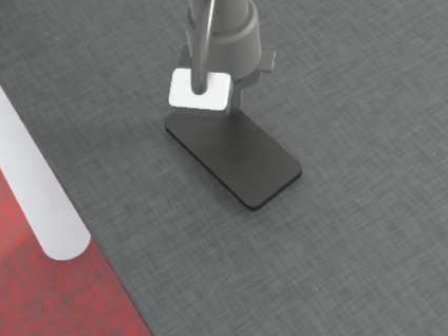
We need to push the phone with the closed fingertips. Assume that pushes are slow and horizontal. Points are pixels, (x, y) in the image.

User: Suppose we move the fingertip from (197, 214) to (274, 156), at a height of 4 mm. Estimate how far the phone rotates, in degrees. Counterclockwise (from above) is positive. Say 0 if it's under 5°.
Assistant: 39
